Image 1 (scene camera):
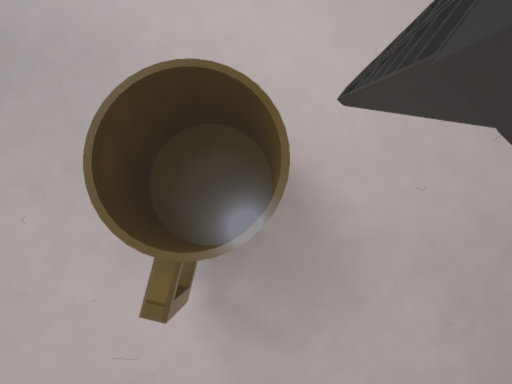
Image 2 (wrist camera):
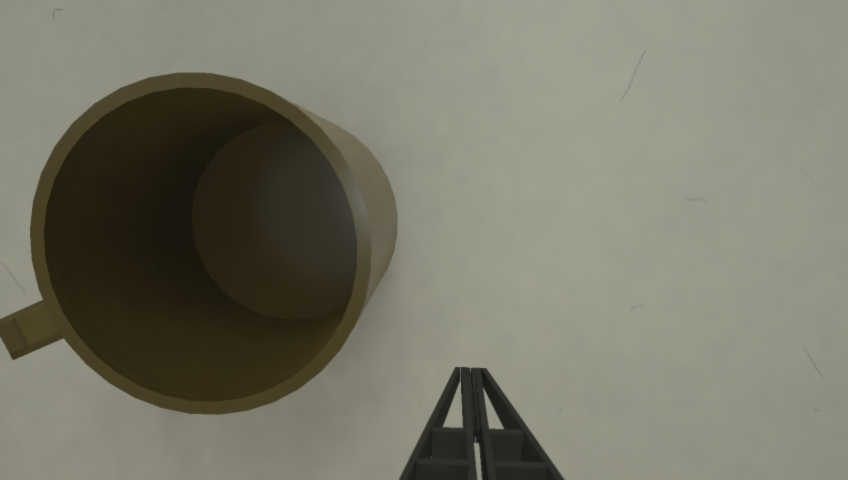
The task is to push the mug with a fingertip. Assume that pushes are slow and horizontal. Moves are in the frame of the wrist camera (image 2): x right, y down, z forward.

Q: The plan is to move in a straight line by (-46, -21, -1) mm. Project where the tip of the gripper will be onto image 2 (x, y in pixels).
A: (305, 299)

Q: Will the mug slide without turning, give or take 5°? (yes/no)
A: yes

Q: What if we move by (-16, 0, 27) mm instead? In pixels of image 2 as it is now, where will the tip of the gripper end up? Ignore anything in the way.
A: (415, 353)

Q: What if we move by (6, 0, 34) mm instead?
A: (478, 348)

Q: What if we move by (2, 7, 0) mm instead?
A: (475, 398)

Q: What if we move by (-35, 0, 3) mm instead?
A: (345, 371)

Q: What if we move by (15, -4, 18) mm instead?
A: (512, 347)

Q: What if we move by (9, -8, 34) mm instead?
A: (486, 326)

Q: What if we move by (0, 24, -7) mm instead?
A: (472, 471)

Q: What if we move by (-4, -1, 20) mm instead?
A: (453, 354)
